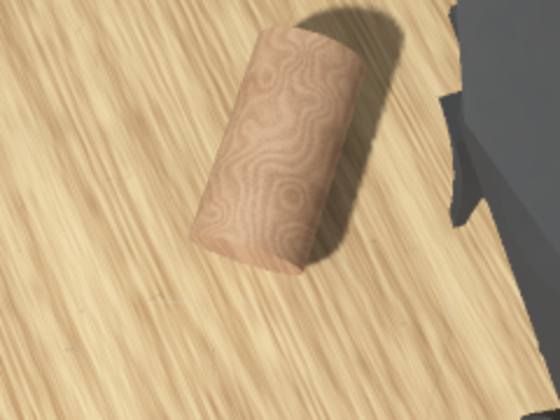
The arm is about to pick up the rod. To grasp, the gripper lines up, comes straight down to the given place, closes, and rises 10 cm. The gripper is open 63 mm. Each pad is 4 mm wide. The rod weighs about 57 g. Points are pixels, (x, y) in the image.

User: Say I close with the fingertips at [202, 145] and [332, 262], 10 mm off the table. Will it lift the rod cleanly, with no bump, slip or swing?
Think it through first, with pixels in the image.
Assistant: Way in: clear.
The fingers overlap it by 30 mm from their tips.
Width at the pads: 46 mm
Once gripped, the pads press on it about 25° from head-on.
Weight: about 57 g
Center of mass: [279, 152], 17 mm horizontally from the middle of where it's gripped
The pads can hold that.
Answer: Yes.
